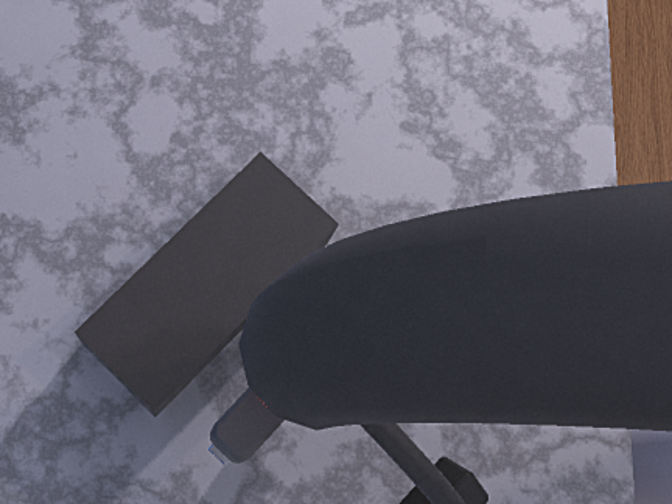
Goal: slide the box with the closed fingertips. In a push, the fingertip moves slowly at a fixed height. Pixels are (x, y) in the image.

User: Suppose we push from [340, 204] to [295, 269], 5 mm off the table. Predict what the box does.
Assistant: It slides, and turns clockwise by about 15° (seen from above).
